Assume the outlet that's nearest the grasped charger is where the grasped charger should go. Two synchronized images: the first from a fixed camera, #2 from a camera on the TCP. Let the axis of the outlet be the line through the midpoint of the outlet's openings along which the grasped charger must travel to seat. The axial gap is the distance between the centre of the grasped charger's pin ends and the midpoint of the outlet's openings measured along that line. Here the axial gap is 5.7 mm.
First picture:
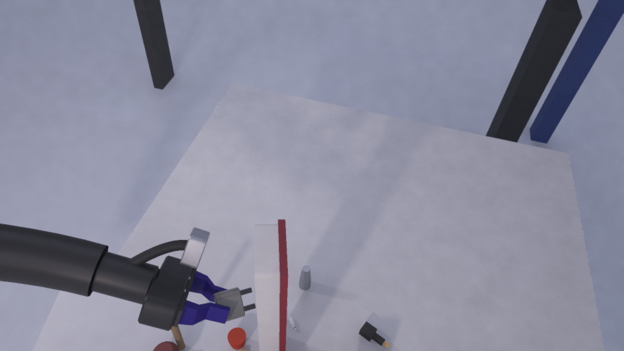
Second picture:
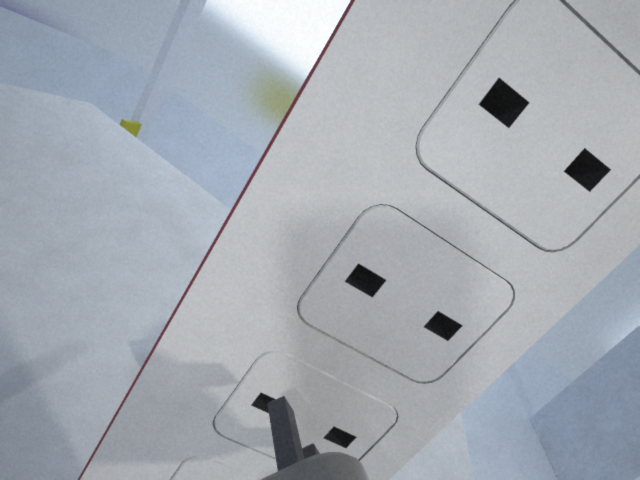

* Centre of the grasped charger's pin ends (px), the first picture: [253, 297]
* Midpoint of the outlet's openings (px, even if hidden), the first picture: [257, 300]
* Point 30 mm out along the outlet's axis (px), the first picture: [235, 301]
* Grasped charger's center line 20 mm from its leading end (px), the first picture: [239, 301]
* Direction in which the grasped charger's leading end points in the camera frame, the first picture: [0.93, -0.20, 0.31]
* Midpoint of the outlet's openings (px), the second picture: [305, 421]
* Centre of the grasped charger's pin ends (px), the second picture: [296, 429]
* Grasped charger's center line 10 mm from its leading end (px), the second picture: [305, 473]
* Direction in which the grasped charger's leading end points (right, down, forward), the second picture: [-0.27, -0.47, 0.84]
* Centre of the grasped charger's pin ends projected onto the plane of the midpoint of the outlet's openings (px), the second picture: [297, 409]
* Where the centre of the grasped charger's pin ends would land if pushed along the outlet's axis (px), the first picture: [257, 297]

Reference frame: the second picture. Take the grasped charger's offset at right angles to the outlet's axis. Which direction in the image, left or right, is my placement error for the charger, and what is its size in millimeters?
Left, 2.2 mm

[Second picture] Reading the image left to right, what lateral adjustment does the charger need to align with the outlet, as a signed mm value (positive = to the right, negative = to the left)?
+2.2 mm

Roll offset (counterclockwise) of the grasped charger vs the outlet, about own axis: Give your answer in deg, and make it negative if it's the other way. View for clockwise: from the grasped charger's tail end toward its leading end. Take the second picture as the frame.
-39

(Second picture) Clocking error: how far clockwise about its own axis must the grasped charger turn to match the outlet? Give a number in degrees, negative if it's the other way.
-39

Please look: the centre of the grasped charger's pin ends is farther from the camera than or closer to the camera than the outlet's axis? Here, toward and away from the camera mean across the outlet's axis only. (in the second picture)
Closer

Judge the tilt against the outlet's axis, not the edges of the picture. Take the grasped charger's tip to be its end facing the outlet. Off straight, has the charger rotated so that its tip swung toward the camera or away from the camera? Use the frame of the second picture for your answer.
Toward the camera

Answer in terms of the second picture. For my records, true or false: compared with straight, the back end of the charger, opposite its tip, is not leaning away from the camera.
False

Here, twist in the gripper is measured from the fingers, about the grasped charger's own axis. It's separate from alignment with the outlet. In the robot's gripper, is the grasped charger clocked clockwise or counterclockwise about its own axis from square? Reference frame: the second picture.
Counterclockwise
